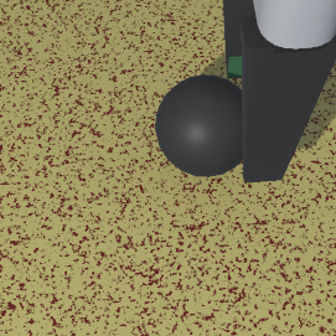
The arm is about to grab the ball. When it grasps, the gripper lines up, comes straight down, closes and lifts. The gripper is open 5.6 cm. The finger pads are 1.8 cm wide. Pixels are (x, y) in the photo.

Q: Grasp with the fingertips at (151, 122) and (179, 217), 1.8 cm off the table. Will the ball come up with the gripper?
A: No.
